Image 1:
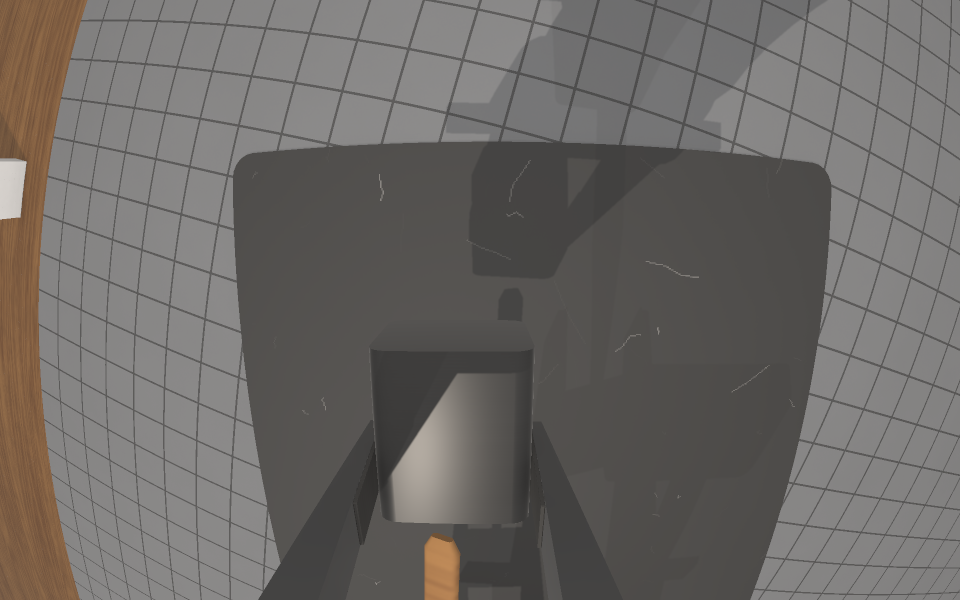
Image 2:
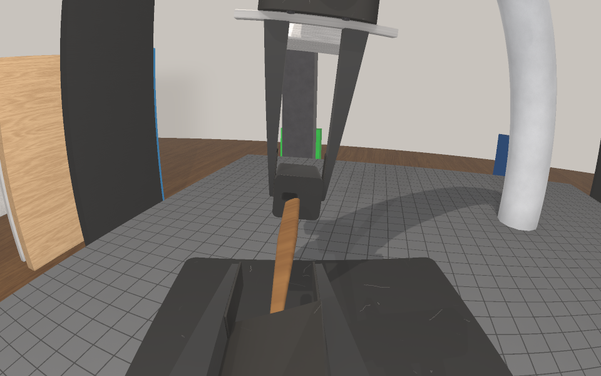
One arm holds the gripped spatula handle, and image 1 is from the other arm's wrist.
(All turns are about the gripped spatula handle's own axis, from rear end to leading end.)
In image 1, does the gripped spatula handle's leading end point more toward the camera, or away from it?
toward

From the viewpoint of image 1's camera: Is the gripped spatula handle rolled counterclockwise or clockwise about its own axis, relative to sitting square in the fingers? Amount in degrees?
clockwise, 20.3°
